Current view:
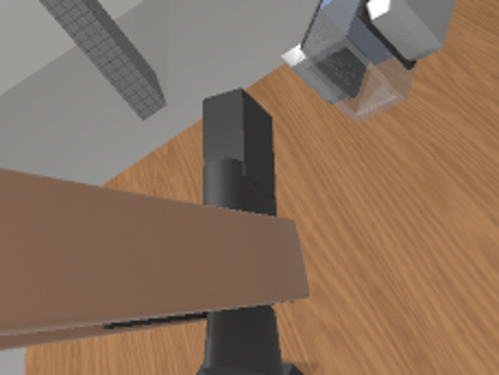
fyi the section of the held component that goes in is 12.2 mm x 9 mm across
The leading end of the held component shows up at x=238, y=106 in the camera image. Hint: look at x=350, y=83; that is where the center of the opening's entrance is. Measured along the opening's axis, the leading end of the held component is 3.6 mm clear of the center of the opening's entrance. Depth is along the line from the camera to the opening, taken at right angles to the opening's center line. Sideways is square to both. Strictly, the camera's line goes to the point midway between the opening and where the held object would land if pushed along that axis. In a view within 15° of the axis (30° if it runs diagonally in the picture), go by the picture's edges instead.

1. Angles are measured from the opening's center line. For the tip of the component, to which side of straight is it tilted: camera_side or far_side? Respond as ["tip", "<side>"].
["tip", "camera_side"]

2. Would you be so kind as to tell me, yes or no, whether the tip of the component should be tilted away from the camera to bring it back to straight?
Yes

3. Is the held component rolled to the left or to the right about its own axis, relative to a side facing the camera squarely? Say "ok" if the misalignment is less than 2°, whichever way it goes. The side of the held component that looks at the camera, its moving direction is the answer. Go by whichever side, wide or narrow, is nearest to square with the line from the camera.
left

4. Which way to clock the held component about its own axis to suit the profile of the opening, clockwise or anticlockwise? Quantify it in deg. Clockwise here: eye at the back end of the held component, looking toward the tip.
22° anticlockwise

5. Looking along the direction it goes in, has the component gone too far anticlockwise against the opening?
No

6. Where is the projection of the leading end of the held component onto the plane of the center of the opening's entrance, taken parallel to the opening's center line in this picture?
x=244, y=94

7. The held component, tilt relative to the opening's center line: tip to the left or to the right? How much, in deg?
22° left

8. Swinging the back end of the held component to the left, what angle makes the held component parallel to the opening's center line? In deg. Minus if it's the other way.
22

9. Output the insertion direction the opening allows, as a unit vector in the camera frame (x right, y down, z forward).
[0.20, -0.83, 0.52]

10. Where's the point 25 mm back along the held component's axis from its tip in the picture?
x=241, y=216

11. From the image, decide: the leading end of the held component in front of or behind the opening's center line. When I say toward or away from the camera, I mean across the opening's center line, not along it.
behind

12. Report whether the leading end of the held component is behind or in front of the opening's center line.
behind

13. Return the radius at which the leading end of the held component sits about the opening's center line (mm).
25
